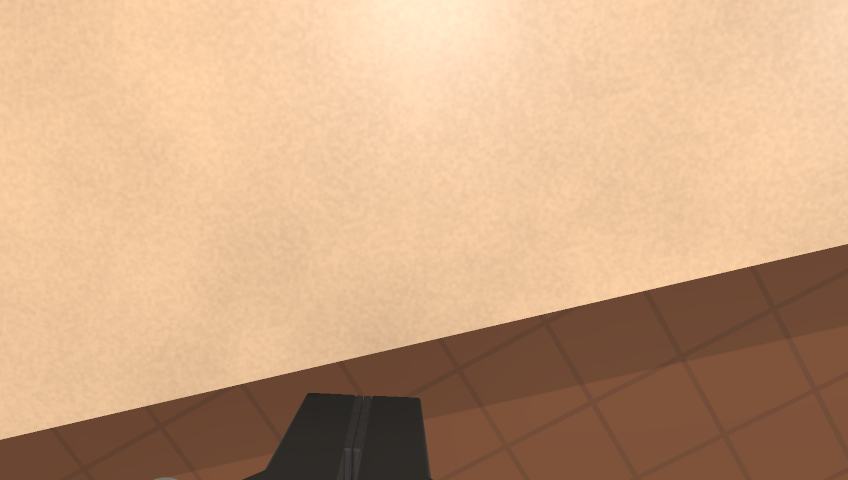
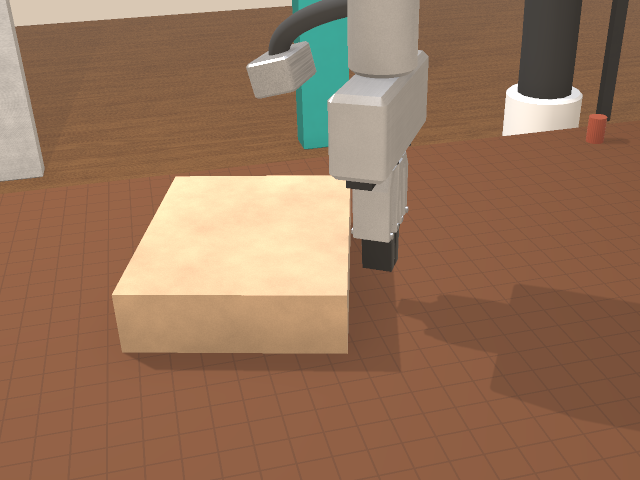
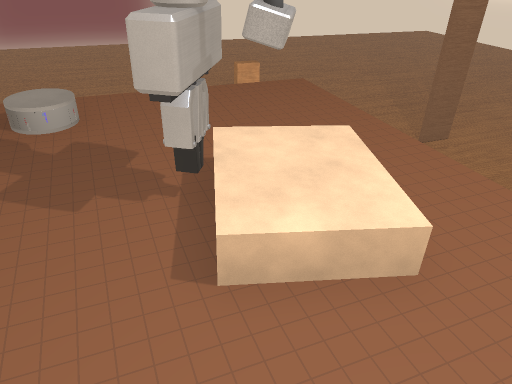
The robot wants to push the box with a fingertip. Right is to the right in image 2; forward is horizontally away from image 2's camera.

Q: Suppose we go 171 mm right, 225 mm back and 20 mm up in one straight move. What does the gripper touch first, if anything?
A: Nothing
